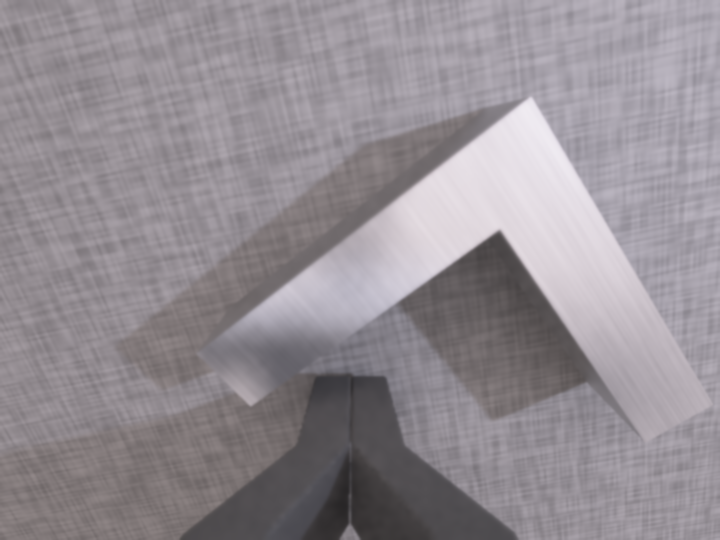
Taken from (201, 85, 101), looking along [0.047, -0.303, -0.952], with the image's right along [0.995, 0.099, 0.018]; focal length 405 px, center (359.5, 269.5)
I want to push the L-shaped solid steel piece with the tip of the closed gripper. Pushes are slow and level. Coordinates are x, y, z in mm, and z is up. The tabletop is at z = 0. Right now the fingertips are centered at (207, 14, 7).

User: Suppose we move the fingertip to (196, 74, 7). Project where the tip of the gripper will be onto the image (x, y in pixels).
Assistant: (325, 190)

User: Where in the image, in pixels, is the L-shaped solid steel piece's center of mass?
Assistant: (467, 274)

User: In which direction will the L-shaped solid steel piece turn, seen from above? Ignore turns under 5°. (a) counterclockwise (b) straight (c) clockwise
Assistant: c

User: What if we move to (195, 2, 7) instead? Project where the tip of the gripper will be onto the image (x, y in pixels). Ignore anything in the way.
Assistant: (306, 447)
